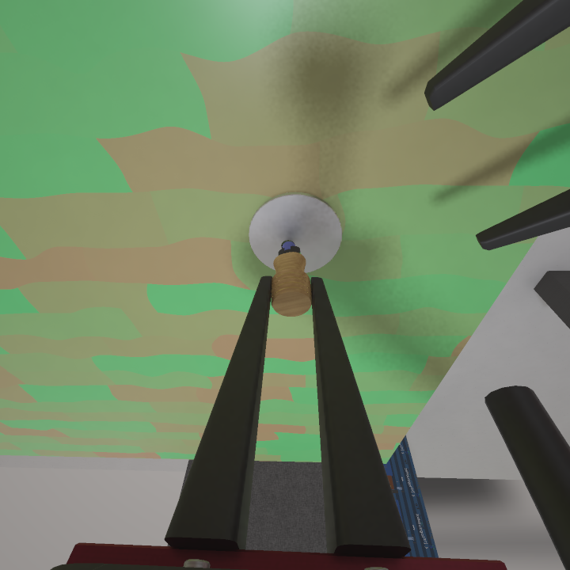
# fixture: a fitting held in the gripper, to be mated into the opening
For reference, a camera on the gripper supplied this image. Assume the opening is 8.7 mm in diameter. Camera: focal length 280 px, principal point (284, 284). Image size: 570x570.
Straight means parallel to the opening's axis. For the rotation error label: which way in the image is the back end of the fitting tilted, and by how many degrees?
Right, 3°

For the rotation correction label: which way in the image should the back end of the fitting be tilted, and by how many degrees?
Left, 3°

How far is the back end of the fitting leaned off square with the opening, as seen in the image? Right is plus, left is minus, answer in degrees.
3°

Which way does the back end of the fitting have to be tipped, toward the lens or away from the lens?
Toward the lens

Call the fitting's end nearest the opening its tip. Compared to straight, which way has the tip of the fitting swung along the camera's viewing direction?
Toward the camera

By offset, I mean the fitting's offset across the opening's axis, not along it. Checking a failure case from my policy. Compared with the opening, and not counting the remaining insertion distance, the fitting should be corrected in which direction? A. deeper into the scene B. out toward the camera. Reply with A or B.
A

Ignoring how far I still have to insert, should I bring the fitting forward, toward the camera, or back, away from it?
I should bring it back.
